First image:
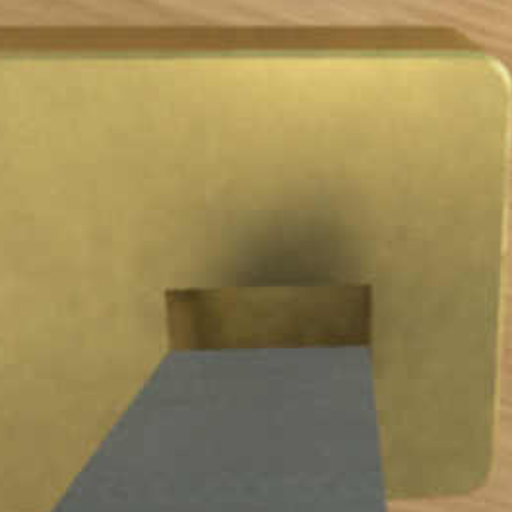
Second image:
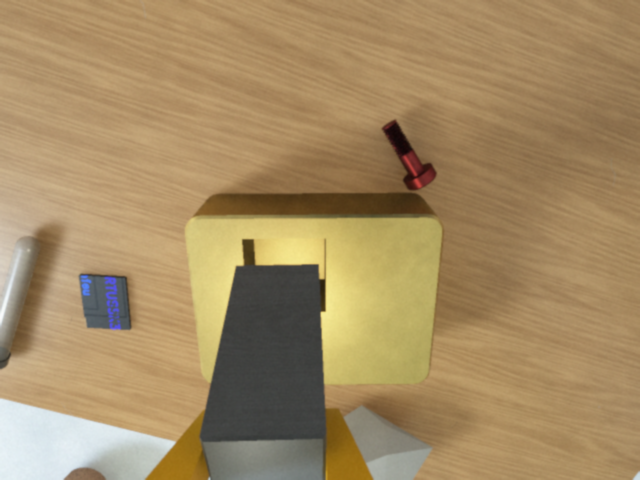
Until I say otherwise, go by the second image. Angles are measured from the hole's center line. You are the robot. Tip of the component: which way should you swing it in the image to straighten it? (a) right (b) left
a
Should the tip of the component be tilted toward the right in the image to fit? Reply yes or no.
yes
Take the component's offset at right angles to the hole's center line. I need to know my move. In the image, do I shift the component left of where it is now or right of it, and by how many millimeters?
Right of it, 1.1 mm
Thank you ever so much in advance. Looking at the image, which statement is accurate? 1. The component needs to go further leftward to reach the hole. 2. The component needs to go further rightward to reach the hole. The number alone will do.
2
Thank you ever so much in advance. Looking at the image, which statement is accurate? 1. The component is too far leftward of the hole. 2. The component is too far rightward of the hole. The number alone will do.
1
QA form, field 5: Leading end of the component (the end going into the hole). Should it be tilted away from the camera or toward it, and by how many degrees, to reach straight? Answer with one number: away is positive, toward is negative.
12°
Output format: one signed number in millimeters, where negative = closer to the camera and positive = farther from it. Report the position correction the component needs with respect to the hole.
0.9
